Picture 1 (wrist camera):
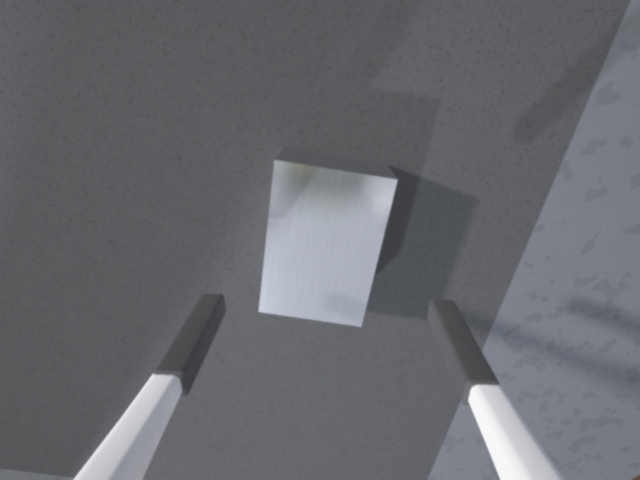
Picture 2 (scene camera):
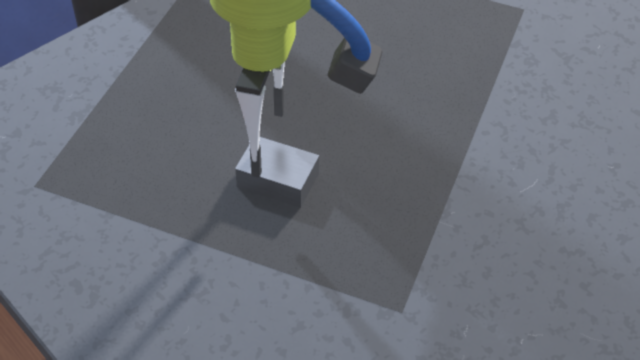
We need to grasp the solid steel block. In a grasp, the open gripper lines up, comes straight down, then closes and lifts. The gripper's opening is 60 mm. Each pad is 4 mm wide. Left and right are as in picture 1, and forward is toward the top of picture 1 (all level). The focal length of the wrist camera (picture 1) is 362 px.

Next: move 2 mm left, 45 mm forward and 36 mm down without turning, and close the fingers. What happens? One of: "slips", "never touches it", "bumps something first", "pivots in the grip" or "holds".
never touches it
